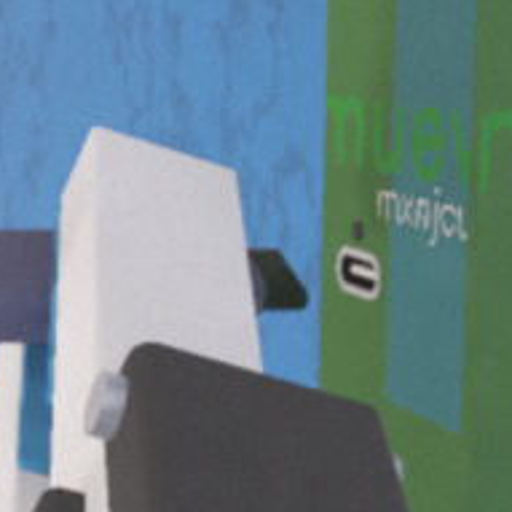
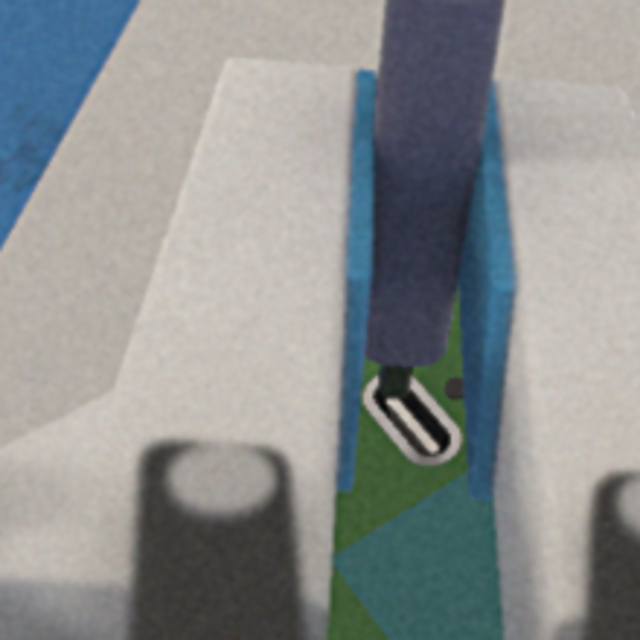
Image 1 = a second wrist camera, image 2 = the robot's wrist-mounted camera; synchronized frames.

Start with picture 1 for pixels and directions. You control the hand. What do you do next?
Tilt the gripped plug's back end 16° further from the camera, pivoting on its leading end. Roll it 35° anticlockwise, as seen from its back end. Then guide it straight in.
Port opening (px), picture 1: (358, 272)
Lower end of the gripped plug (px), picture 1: (289, 278)
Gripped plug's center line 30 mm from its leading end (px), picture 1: (40, 285)
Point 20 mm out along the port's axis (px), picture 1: (178, 280)
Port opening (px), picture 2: (411, 417)
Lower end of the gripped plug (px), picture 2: (395, 353)
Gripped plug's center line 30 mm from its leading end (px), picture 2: (427, 117)
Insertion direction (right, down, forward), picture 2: [0.13, 0.83, 0.54]
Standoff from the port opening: 8 mm
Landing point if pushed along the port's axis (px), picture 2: (408, 419)
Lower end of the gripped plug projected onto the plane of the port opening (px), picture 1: (358, 275)
